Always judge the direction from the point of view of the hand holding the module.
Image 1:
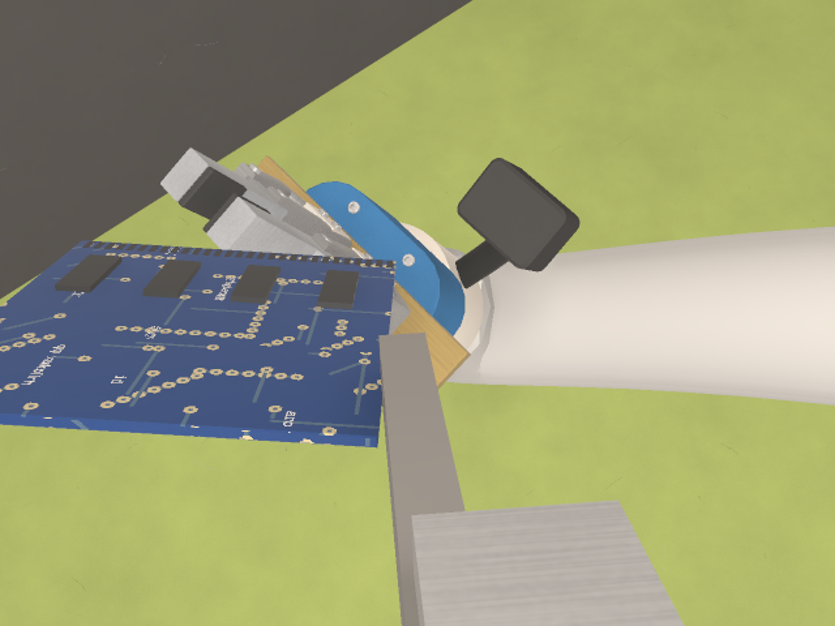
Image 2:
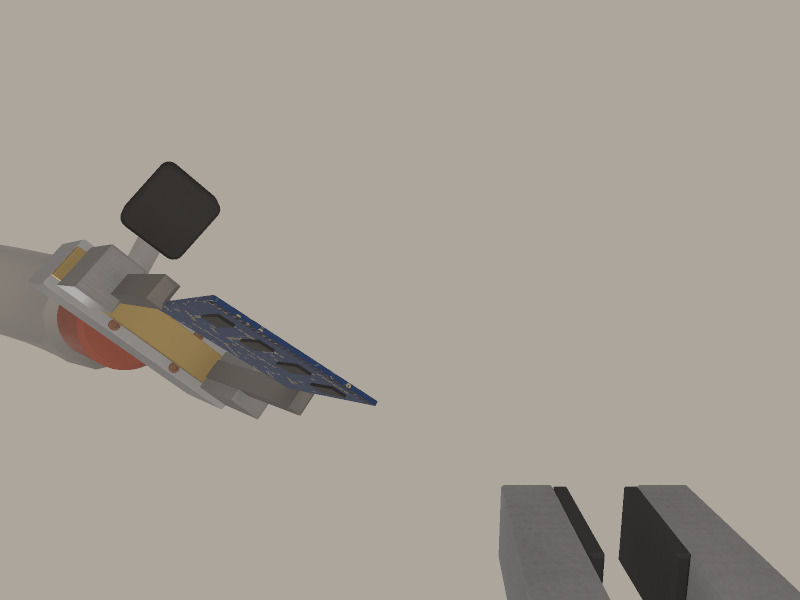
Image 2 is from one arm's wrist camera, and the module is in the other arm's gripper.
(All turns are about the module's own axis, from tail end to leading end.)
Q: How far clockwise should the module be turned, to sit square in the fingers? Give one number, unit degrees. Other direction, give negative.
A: -5
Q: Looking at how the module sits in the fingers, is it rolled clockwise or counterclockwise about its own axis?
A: clockwise
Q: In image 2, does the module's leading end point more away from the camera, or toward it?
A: toward
